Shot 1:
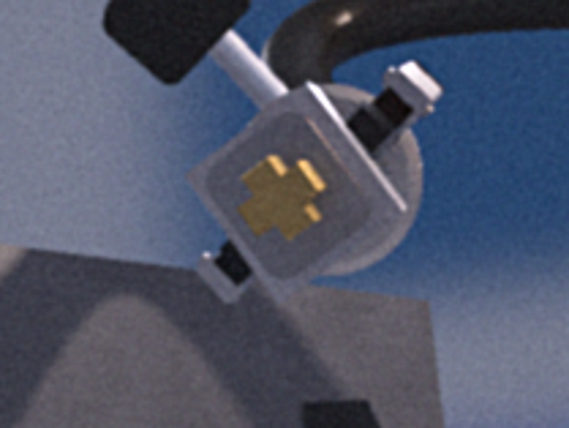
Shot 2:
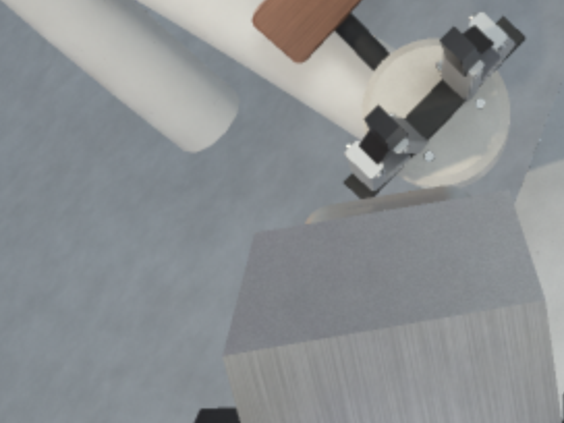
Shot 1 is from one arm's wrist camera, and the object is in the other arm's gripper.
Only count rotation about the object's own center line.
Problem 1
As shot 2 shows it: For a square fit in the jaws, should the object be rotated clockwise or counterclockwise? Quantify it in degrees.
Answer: 8.2° clockwise

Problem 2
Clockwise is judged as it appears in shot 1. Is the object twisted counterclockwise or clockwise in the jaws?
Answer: clockwise

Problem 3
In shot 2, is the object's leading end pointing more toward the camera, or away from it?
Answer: away
